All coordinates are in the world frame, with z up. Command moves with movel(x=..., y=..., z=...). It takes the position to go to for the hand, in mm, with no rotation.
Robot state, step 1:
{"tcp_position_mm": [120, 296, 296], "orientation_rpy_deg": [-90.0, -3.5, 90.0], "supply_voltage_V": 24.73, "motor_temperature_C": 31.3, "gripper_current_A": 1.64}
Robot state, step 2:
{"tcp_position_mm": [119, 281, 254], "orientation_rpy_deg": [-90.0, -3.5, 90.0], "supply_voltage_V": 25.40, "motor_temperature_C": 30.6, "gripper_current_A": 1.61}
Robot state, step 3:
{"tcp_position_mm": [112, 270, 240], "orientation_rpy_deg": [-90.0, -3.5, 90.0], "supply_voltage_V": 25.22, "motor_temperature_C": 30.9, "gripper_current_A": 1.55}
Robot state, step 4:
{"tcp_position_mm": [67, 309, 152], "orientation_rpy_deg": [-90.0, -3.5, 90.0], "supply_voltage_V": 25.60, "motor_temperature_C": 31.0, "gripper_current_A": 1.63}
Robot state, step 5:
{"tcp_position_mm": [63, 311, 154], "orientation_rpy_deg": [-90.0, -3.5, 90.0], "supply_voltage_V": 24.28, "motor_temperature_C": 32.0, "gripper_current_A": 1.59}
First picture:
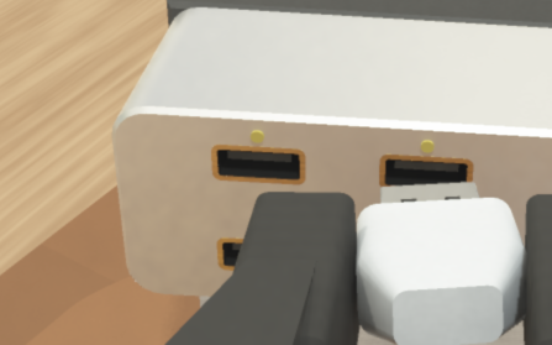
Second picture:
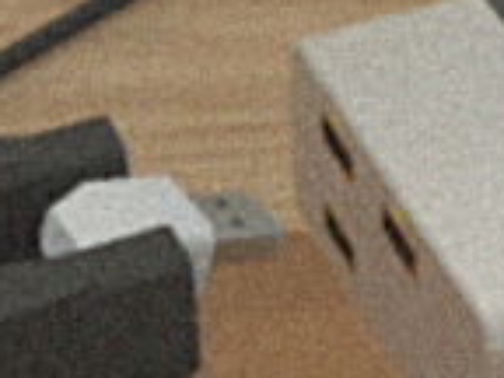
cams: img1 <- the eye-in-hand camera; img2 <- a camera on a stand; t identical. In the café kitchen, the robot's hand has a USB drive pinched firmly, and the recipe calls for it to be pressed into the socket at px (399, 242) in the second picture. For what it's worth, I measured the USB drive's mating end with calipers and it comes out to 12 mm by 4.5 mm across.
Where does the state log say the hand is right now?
[63, 311, 154]
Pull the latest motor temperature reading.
32.0 C
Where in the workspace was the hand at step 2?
[119, 281, 254]
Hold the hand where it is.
movel(x=63, y=311, z=154)
